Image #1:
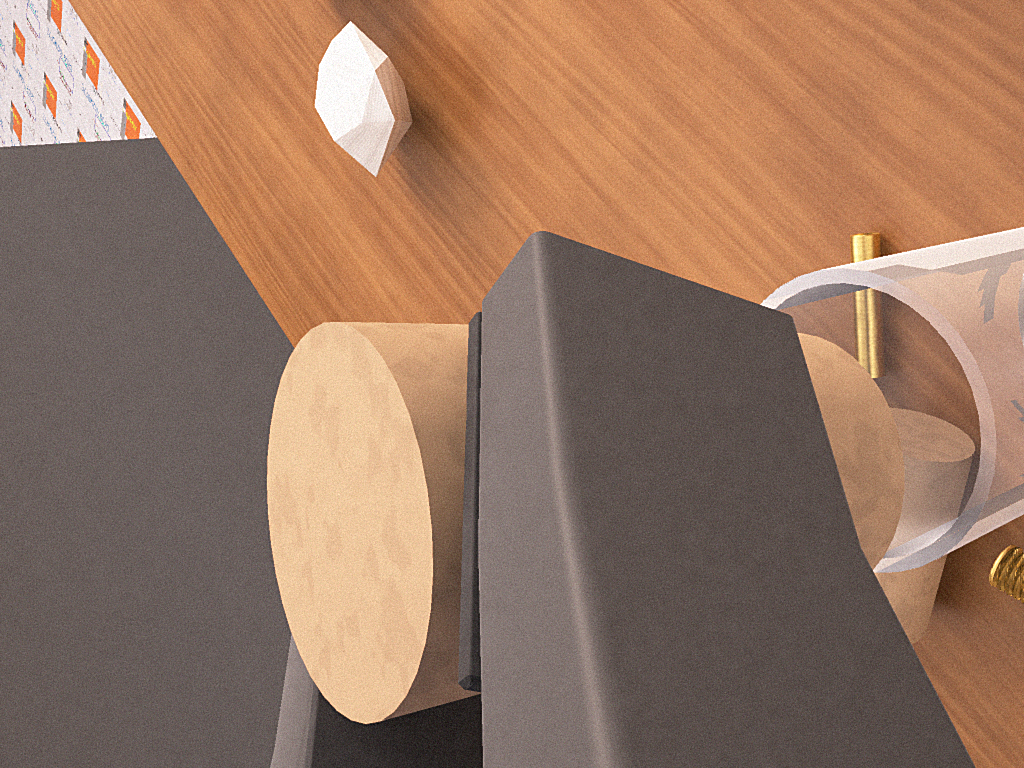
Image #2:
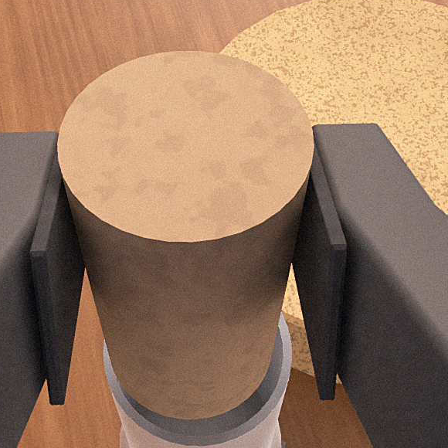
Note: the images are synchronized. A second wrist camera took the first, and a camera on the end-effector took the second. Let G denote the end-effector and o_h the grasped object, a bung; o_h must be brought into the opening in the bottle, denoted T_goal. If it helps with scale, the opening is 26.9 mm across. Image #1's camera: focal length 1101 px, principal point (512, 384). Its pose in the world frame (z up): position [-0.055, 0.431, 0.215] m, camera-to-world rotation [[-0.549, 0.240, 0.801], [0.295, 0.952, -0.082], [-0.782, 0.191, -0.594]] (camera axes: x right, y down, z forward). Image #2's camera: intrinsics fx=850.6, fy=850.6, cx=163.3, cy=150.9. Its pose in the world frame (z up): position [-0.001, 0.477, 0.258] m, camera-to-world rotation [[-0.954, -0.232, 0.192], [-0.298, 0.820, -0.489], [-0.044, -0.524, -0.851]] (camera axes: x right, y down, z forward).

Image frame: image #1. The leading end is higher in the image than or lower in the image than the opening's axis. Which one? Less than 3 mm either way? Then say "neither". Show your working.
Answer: Leading end at (794, 464), opening at (847, 422)
Gap along the axis ≈ 8.7 mm
Pushed straight in, it lands at (851, 443)
Its miss has a component of 20.7 px down in the image
Scale that way ≈ 10.54 px/mm
Offset = 20.7 / 10.54 = 2.0 mm
=> neither
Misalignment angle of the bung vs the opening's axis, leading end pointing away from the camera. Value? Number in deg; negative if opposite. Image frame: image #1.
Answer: -2
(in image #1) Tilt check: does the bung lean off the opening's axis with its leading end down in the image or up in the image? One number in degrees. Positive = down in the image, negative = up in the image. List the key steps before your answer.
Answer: Leading end at (794, 464)
30 mm back along its center line: (518, 498)
If it were straight, that would be at (542, 558)
The difference has a component of 64.9 px up in the image
At about 13.29 px/mm, that's 64.9 / 13.29 = 4.9 mm
Its tail end leans asin(4.9 / 30) = 9° that way, so its leading end points down in the image
=> 9
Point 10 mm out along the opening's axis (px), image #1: (781, 445)
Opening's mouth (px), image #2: (197, 348)
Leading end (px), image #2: (190, 341)
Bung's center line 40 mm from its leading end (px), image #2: (185, 166)
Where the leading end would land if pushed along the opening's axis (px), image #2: (191, 359)
